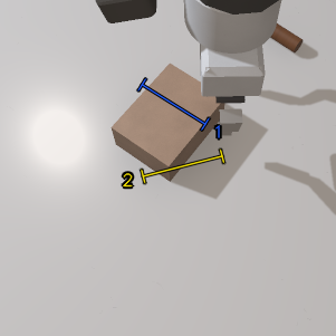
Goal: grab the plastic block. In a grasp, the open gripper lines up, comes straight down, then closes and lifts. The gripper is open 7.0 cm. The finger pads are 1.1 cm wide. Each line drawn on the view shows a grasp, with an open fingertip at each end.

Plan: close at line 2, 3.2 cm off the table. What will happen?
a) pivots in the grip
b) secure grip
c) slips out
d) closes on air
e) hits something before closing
c
